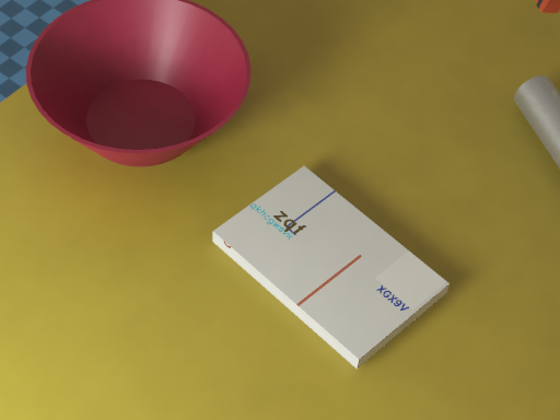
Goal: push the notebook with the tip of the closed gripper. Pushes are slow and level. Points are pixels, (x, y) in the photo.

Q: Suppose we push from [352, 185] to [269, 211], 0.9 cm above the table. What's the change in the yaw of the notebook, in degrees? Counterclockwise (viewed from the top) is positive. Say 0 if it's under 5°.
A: 31
